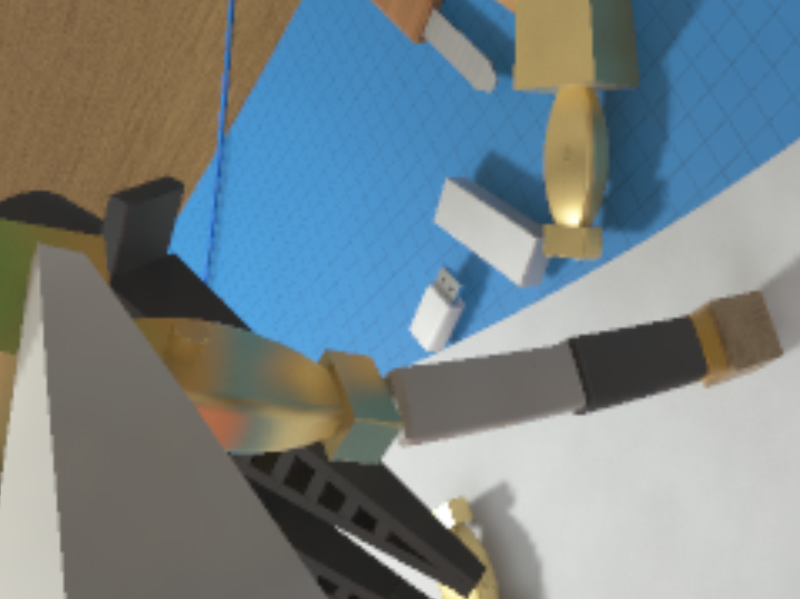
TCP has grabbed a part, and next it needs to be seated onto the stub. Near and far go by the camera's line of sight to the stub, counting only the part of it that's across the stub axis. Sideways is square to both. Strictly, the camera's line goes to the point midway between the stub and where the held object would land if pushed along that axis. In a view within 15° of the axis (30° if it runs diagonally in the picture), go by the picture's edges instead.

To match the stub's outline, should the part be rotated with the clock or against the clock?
with

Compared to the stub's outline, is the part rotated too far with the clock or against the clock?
against

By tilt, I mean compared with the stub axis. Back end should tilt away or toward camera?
toward

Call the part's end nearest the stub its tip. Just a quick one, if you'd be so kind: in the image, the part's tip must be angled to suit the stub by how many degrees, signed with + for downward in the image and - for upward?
-13°
